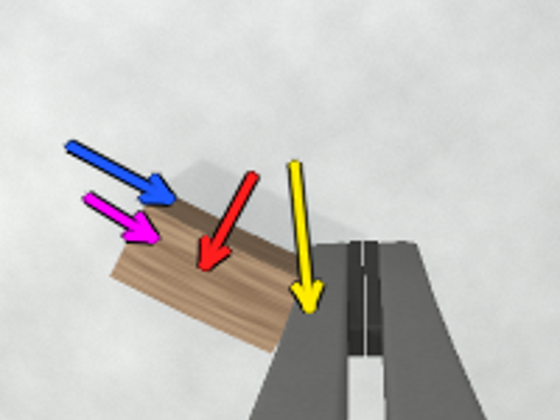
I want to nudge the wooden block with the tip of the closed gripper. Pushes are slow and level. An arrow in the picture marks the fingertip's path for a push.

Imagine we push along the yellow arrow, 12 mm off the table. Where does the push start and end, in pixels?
From [294, 164] to [309, 307]

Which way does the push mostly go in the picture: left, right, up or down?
down

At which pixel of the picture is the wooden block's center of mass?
[213, 271]

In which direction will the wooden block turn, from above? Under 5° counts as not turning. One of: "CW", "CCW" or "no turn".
CW
